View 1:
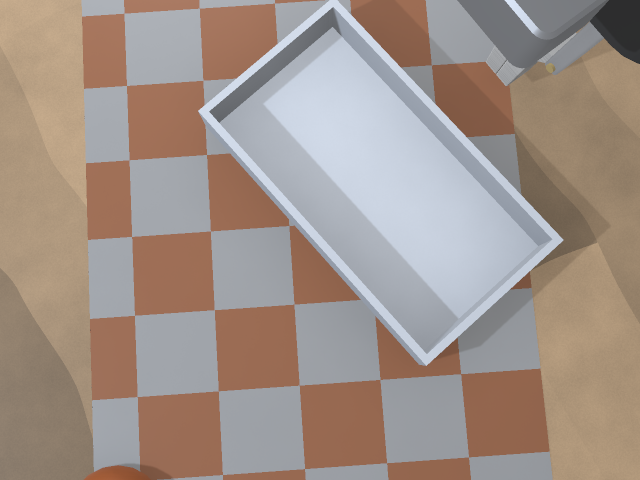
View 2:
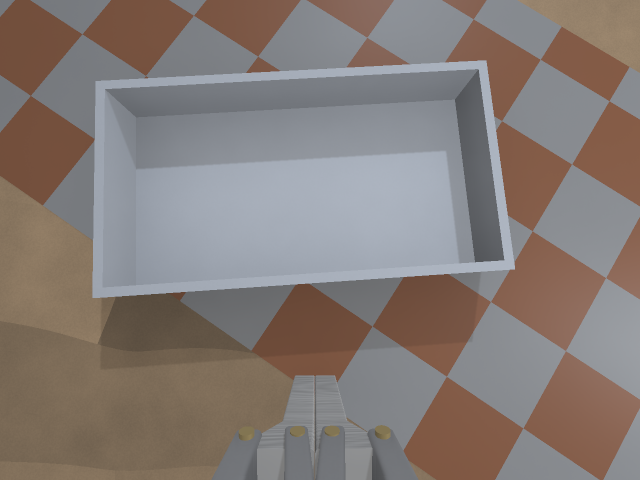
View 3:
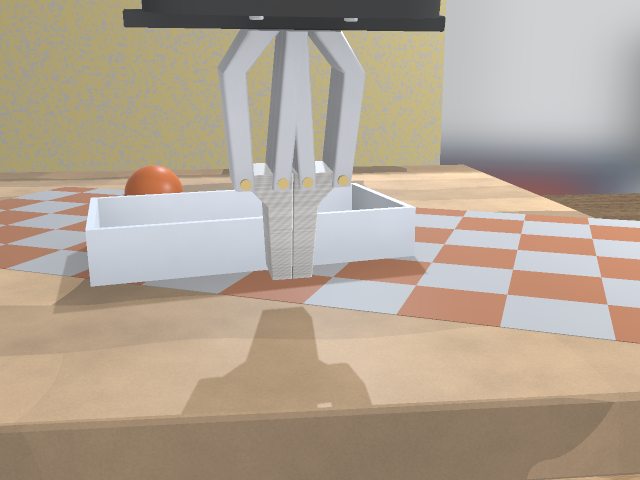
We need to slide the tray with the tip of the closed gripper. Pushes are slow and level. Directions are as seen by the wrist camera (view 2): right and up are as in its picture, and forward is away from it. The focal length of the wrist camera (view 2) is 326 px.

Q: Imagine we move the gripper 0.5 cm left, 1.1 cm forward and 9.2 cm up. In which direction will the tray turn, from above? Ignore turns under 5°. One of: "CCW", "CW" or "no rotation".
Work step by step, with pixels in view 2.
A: The push goes from (314, 395) to (303, 186).
In view 2, it goes mostly up.
The center of mass is at (301, 185).
The push's line passes through the center of mass.
Pushing up, through the center of mass, slides it with almost no turn.
Answer: no rotation

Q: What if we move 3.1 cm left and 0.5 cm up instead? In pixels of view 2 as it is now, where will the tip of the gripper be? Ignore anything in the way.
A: (243, 385)

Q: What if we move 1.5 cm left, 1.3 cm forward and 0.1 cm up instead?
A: (283, 381)

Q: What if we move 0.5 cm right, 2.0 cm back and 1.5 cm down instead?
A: (327, 462)

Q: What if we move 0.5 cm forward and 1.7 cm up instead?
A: (315, 352)
